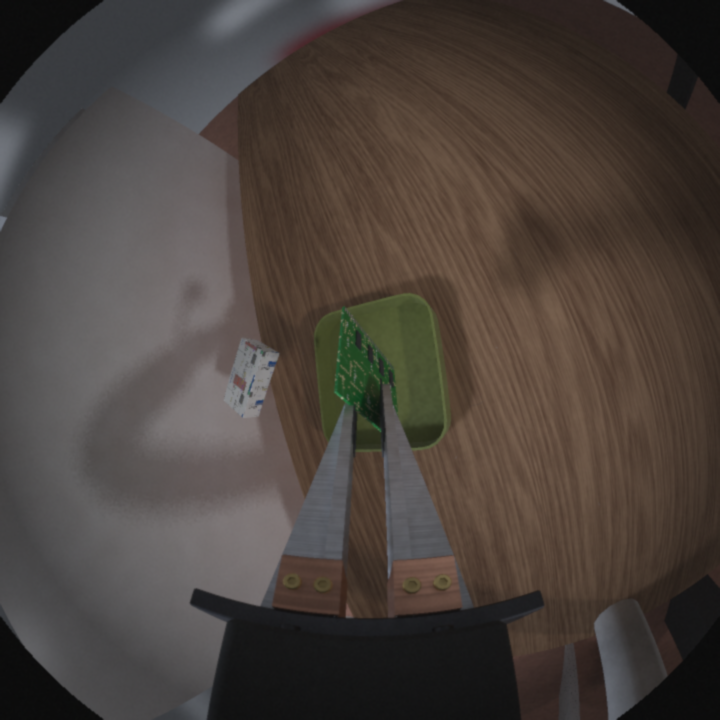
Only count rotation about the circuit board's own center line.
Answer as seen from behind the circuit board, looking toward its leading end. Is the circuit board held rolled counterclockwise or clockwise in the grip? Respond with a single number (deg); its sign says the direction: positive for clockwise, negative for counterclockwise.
-30

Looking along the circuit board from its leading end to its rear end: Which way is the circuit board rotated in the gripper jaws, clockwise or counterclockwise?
clockwise

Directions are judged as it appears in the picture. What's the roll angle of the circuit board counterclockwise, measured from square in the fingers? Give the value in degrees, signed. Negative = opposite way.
30
